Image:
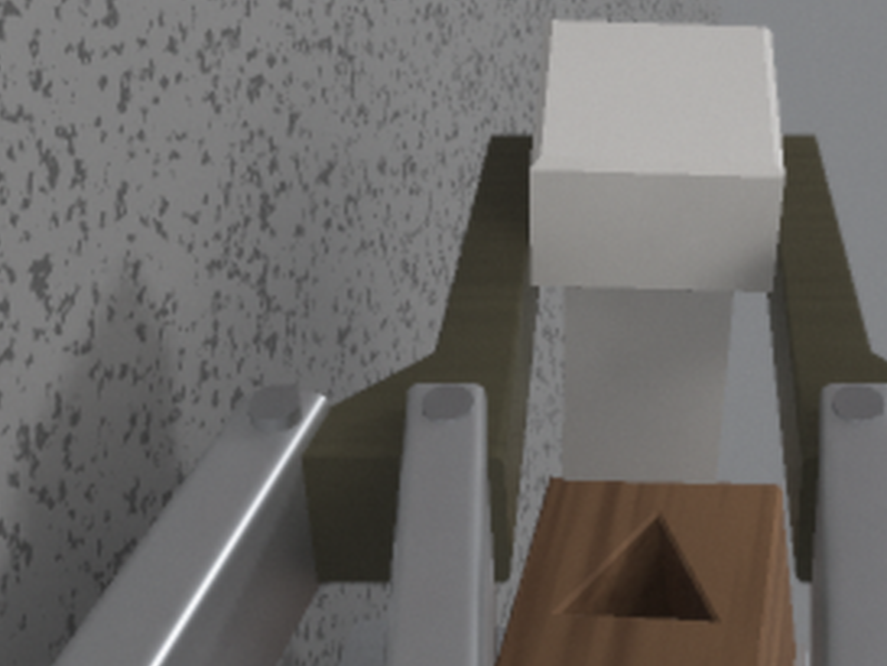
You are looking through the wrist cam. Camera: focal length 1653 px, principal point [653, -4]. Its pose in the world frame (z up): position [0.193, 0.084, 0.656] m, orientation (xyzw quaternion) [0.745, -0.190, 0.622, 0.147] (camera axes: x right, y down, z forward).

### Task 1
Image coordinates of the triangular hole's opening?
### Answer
[643, 579]
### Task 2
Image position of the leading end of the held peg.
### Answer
[639, 449]
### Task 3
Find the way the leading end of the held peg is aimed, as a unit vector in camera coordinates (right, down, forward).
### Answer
[-0.04, 0.82, 0.57]
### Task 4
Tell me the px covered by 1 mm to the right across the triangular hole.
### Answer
8.0
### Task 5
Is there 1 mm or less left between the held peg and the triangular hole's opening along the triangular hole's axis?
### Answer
No
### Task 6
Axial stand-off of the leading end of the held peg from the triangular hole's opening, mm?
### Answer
14 mm
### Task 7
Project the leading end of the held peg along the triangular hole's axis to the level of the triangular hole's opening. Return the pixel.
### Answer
[650, 531]
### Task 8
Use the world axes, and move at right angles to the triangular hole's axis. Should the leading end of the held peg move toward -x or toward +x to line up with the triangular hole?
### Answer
-x
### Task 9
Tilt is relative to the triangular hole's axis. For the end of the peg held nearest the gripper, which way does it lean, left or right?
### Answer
right
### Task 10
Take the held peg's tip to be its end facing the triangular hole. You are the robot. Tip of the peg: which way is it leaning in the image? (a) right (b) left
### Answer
b
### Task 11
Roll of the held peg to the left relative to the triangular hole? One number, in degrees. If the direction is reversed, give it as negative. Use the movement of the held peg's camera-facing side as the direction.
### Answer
-9
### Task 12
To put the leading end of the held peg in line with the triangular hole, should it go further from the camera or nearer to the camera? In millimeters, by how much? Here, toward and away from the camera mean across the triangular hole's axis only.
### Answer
Nearer, 8 mm
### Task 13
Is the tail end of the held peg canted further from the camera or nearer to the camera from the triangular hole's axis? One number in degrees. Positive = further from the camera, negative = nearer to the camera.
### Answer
-8
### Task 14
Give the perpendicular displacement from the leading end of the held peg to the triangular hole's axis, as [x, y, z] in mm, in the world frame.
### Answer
[-7.9, 0.0, 0.3]
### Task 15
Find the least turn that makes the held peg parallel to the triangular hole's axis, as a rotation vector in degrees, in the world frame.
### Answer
[-9, 0, -6]
